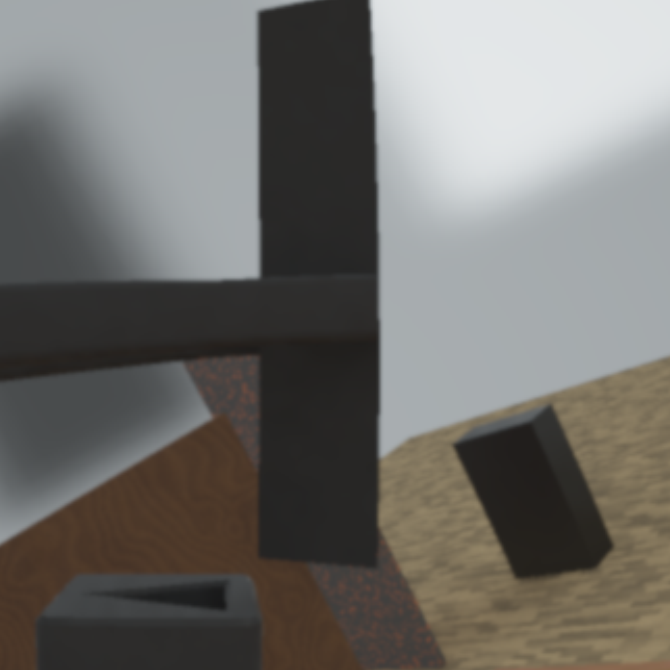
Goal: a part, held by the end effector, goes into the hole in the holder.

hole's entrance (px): (180, 594)
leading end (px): (331, 558)
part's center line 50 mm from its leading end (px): (332, 258)
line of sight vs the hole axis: 79.4°
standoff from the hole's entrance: 6.1 mm
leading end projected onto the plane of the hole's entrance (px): (330, 594)
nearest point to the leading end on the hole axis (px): (180, 558)
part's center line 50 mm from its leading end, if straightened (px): (332, 258)
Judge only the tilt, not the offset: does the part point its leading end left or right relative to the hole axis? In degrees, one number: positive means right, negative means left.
-0.1
